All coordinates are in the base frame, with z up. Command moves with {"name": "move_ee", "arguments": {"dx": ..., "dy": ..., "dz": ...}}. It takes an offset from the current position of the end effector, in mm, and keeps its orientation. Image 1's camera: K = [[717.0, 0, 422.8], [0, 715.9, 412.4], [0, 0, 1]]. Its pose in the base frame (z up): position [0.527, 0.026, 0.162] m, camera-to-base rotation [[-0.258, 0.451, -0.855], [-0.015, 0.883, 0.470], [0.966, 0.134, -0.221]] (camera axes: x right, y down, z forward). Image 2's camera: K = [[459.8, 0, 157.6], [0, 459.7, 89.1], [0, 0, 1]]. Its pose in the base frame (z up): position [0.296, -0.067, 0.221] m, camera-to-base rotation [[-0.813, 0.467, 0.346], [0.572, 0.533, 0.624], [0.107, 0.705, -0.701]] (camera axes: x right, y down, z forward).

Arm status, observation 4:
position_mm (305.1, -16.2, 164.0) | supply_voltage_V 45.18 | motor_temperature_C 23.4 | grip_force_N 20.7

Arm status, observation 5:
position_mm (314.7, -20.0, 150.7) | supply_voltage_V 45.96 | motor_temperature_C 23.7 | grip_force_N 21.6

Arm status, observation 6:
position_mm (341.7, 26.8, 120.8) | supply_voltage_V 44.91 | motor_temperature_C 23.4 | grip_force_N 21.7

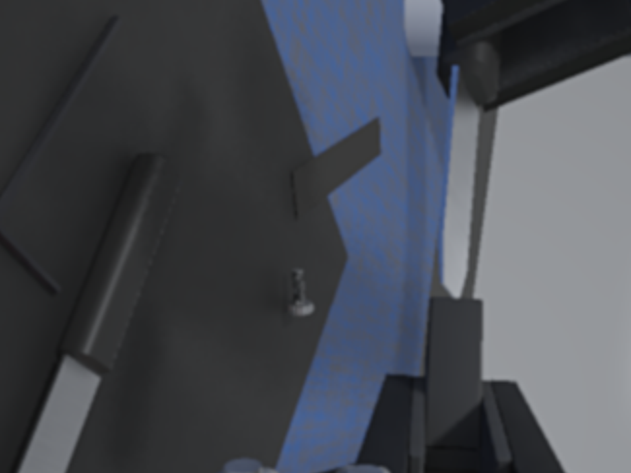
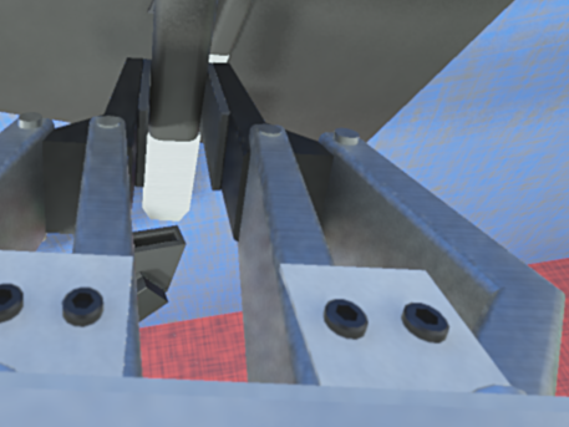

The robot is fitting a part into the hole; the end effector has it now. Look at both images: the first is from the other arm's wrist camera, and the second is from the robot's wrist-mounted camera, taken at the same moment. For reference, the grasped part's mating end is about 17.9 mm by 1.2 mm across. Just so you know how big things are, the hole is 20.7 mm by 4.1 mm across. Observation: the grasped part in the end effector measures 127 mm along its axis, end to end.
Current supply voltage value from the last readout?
44.91 V
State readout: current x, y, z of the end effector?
(341.7, 26.8, 120.8)
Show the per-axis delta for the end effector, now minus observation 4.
(36.6, 43.0, -43.2)
